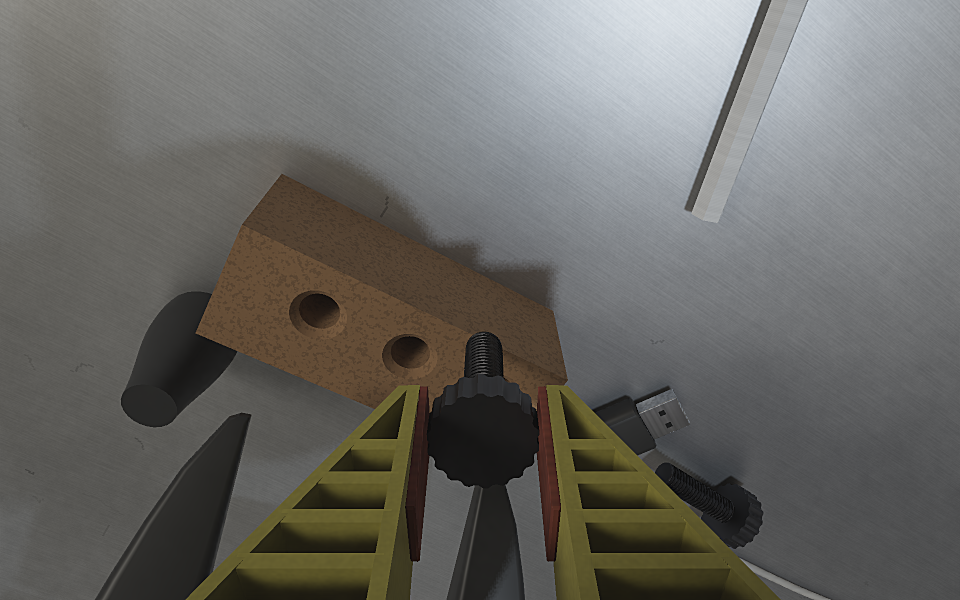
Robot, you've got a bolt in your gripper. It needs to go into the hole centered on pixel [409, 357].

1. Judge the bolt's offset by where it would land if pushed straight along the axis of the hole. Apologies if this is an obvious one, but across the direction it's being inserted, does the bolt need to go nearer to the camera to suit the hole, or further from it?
further
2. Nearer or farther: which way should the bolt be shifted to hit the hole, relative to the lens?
Farther
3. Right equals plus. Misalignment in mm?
16.4 mm
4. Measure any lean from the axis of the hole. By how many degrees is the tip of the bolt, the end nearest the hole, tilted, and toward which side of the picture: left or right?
2° to the right
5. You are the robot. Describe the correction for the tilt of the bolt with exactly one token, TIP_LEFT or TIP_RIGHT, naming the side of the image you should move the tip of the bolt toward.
TIP_LEFT
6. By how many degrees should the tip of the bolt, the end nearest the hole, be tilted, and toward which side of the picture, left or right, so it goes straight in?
2° to the left
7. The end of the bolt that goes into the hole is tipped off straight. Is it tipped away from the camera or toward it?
away
